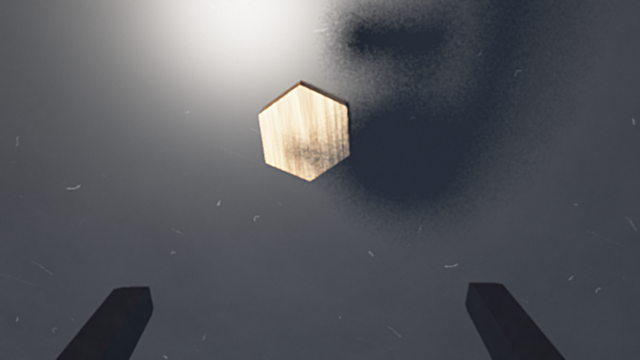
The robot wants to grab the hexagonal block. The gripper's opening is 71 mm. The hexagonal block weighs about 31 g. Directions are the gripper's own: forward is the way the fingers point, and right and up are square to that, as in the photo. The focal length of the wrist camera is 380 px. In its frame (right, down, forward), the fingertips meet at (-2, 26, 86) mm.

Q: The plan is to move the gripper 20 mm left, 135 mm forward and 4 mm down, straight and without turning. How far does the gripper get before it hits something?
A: All the way

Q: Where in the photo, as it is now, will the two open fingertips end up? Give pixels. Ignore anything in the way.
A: (209, 139) and (338, 139)

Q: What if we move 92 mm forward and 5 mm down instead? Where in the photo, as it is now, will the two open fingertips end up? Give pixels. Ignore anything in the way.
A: (231, 169) and (387, 169)
